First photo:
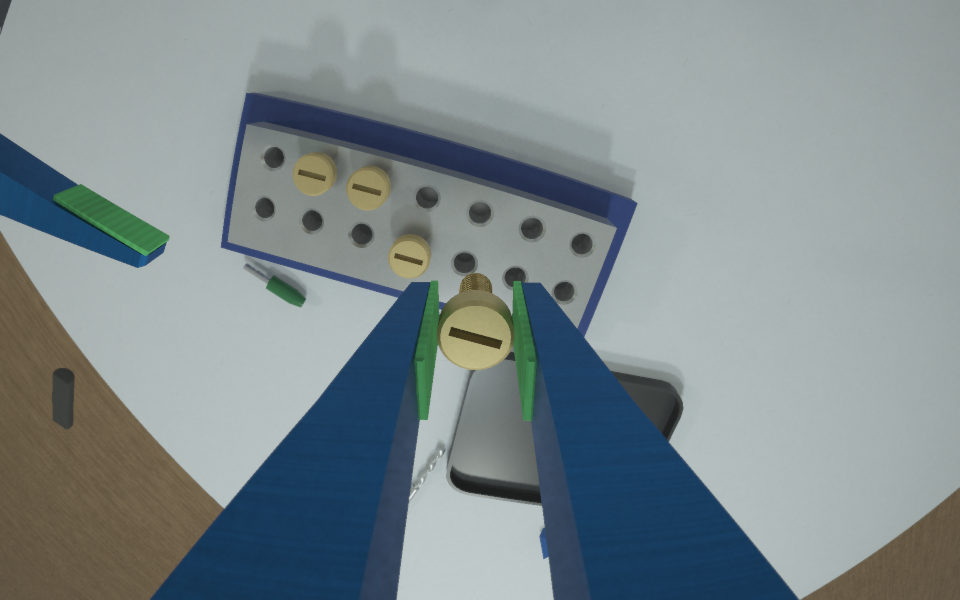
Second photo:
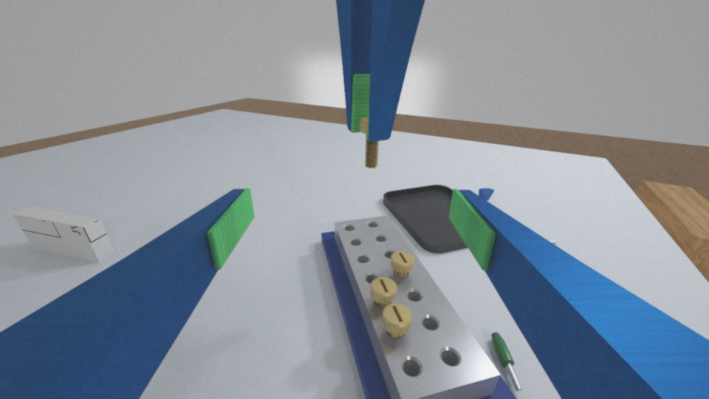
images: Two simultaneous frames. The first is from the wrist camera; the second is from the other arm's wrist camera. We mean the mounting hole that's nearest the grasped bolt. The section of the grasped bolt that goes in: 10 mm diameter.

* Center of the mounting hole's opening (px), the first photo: (480, 213)
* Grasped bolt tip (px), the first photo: (475, 287)
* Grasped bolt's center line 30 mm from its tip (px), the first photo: (475, 330)
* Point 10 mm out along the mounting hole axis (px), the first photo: (480, 218)
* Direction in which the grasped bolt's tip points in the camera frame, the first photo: [-0.01, -0.38, 0.93]
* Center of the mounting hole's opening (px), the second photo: (363, 258)
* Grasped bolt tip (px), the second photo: (371, 166)
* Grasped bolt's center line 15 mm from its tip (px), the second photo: (372, 146)
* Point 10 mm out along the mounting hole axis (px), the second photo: (363, 249)
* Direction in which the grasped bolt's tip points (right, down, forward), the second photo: [-0.01, 0.88, 0.47]
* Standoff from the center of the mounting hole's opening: 86.8 mm
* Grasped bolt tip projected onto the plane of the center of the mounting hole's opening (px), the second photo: (367, 258)
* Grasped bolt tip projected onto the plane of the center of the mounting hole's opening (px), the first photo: (476, 220)
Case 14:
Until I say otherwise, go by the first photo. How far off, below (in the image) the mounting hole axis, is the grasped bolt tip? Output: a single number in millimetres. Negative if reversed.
3.4
